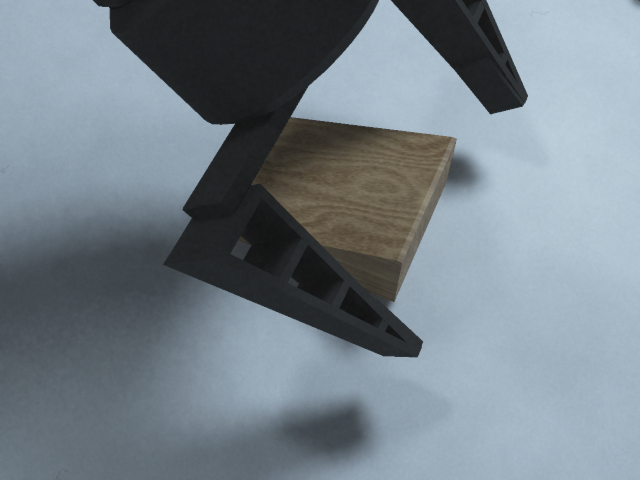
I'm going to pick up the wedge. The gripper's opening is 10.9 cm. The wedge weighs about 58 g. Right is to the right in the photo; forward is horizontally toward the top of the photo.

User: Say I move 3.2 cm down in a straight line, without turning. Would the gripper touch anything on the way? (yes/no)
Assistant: yes
